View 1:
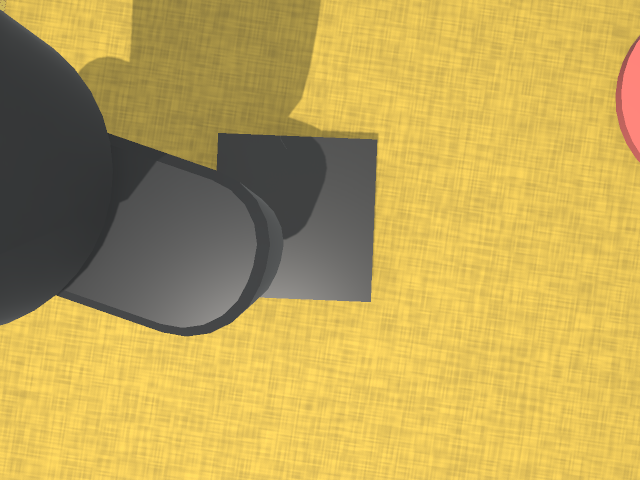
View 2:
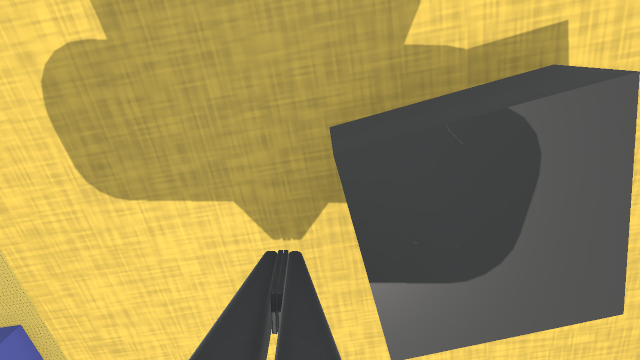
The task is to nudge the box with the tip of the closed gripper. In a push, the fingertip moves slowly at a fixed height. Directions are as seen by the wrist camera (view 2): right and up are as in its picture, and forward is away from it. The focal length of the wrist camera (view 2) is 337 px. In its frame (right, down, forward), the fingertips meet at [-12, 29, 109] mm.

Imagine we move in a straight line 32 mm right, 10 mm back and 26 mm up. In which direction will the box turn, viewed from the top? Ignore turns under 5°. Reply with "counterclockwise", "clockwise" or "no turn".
clockwise

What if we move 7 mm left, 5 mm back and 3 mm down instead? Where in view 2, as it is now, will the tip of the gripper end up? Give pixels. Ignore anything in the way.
[259, 282]

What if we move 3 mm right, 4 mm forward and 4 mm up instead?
[295, 253]
